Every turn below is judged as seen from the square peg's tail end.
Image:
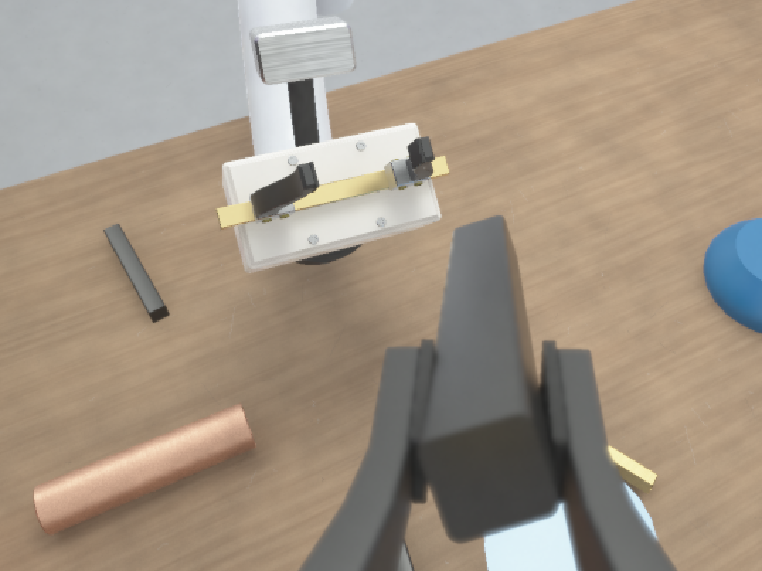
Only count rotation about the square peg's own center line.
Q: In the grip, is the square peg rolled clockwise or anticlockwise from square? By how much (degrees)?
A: Anticlockwise, 18°
